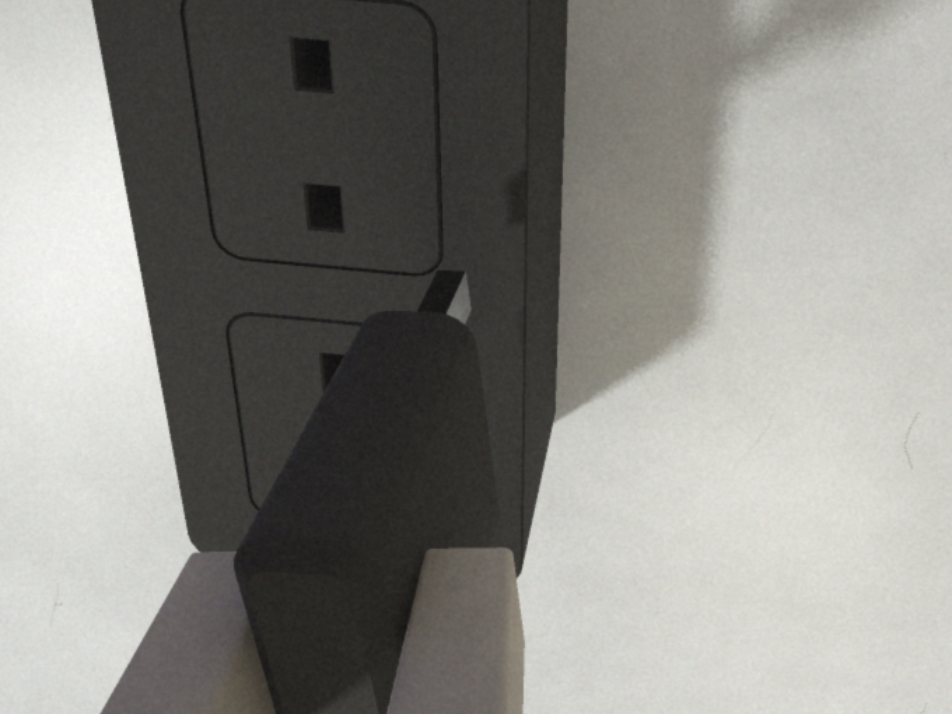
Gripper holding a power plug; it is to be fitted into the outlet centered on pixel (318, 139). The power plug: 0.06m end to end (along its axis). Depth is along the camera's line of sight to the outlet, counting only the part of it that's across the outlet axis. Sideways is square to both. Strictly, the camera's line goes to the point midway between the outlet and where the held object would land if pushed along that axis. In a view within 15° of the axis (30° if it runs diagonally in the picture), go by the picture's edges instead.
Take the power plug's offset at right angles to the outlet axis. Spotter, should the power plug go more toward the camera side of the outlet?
Yes

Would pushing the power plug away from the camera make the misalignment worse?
Yes

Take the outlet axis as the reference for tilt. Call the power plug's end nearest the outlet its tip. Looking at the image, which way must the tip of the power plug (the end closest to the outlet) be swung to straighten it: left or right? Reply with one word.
left

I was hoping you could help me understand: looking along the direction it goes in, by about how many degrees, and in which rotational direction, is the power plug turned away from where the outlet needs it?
5.9° counterclockwise

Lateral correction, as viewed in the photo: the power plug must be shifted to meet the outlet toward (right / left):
Left

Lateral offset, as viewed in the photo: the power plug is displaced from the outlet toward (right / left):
Right

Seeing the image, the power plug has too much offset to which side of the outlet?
The right
